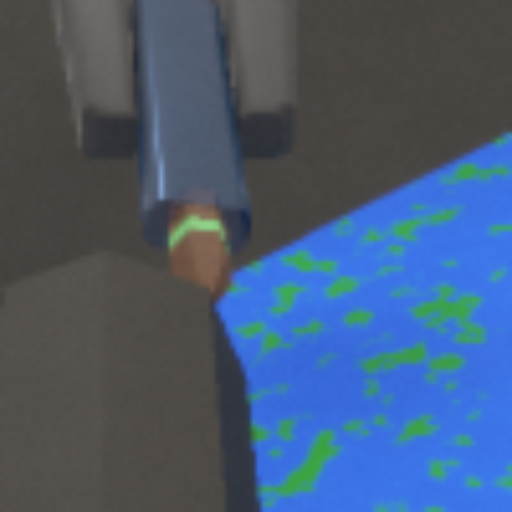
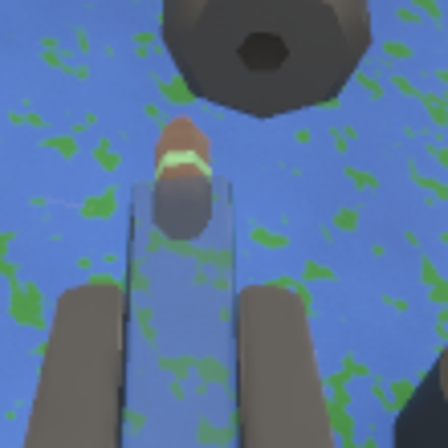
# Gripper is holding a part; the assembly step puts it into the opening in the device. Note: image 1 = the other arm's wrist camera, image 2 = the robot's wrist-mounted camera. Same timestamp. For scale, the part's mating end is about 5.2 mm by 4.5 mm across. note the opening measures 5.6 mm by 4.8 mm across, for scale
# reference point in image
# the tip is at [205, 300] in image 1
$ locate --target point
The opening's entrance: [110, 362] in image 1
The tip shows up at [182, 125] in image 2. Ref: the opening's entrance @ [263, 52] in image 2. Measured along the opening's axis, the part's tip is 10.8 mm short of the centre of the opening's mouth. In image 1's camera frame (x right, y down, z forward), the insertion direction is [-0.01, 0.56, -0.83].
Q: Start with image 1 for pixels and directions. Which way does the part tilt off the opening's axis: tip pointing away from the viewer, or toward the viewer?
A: Away
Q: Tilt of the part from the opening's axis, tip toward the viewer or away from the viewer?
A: Away
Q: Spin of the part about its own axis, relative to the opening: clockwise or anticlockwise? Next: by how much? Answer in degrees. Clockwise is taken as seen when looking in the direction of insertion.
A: 8 degrees anticlockwise
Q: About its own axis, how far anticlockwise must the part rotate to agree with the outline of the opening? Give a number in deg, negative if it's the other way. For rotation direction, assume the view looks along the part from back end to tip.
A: -8
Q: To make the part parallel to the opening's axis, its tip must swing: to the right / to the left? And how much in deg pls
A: 1 degree left
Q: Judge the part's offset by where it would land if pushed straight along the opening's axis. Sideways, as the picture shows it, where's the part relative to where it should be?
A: Too far right
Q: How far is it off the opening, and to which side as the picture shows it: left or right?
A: 7.7 mm to the right
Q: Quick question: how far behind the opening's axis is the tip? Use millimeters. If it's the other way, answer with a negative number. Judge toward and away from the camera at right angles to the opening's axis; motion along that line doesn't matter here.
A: 0.9
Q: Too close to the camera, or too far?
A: Too far.
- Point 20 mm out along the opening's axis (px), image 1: [111, 241]
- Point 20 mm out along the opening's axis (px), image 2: [264, 188]
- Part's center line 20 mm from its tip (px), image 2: [181, 263]
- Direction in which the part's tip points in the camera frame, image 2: [0.00, -0.61, 0.79]
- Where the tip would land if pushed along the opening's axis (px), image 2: [186, 54]
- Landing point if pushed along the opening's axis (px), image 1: [210, 369]
